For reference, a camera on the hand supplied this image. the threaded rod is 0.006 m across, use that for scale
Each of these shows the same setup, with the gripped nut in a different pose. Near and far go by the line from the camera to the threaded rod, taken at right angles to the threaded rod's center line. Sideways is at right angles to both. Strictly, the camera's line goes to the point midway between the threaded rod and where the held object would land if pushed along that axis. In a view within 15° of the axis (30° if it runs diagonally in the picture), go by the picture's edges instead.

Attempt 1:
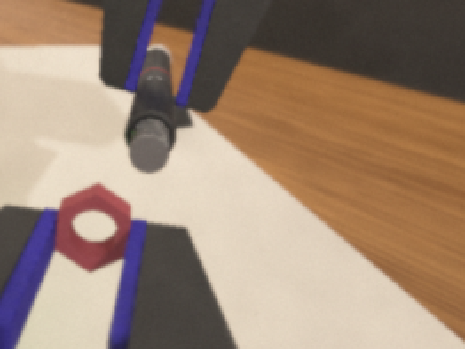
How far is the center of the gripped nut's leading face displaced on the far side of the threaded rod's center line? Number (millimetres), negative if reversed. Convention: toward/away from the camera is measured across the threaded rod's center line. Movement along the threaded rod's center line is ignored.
+9.6

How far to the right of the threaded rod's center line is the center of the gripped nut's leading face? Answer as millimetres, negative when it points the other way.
-5.6

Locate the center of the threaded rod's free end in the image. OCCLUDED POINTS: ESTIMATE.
(148, 154)

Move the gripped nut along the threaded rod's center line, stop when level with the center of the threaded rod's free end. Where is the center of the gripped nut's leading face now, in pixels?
(98, 208)

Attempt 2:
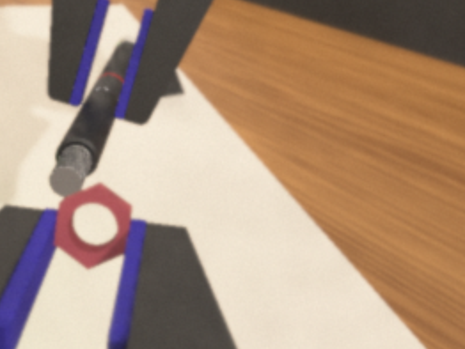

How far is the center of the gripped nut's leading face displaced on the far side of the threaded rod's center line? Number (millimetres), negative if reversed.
-5.5

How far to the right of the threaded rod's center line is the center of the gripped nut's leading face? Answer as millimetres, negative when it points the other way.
+6.6

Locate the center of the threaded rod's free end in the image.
(65, 182)

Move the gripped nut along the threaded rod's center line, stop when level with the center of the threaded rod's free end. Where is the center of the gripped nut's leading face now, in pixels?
(112, 169)

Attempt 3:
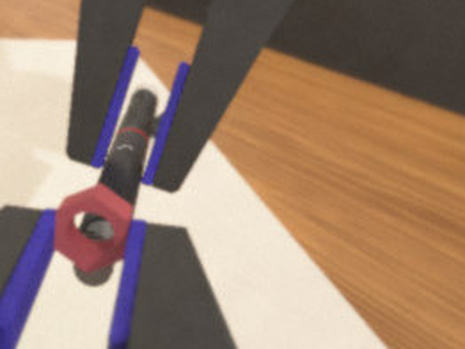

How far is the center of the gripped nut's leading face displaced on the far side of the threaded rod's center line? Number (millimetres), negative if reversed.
-8.1

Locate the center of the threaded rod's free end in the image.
(92, 269)

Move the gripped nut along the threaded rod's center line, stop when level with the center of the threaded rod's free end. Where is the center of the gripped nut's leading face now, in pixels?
(98, 216)

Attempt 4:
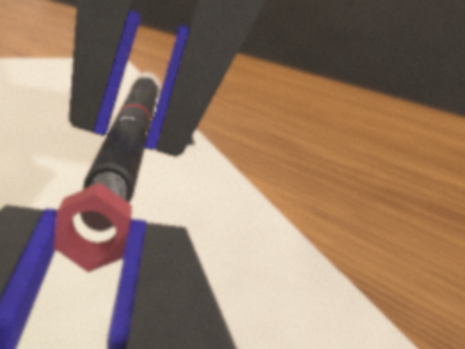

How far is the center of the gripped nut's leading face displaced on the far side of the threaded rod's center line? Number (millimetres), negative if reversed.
+0.2

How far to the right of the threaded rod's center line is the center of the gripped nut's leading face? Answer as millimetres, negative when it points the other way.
0.0

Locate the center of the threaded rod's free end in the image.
(99, 213)

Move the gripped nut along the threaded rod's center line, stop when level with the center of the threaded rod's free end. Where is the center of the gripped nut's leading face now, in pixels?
(98, 214)

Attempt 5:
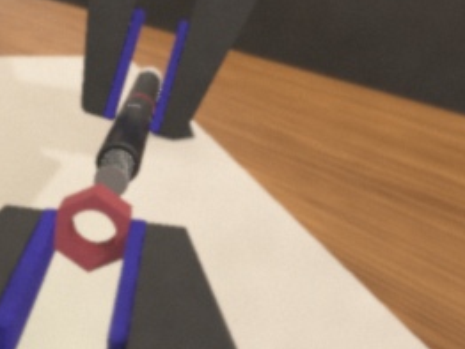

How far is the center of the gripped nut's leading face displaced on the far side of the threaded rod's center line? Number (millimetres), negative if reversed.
0.0

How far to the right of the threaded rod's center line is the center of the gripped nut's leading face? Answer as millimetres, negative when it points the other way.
0.0

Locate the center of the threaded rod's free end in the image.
(110, 182)

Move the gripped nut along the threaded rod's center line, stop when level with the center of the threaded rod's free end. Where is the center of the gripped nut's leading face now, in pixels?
(110, 182)

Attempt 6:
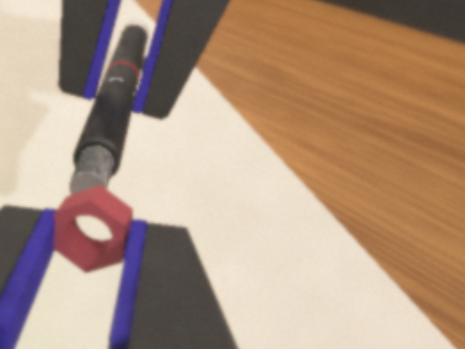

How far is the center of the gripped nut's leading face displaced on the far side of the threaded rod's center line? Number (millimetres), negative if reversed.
-1.0

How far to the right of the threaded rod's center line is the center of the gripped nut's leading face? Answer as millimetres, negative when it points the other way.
+2.7

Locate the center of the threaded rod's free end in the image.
(87, 189)

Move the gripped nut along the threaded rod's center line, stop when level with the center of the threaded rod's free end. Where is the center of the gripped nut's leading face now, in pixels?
(106, 188)

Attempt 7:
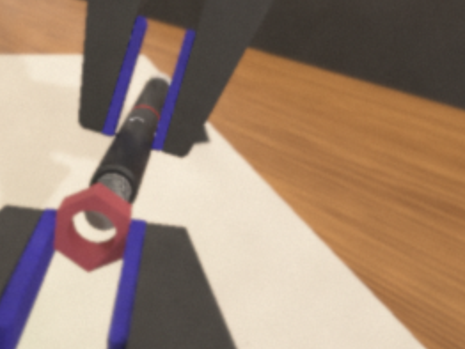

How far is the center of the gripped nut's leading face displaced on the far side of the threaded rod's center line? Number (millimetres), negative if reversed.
-1.4

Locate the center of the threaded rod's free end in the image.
(102, 213)

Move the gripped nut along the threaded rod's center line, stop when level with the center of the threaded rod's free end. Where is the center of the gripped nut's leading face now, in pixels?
(103, 204)
